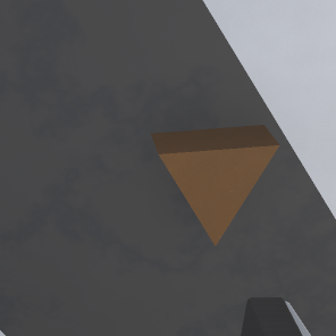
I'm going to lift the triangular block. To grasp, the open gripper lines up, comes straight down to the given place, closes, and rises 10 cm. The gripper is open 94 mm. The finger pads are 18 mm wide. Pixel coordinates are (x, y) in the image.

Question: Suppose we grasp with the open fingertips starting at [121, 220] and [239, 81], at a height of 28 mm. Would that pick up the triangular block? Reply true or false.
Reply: false
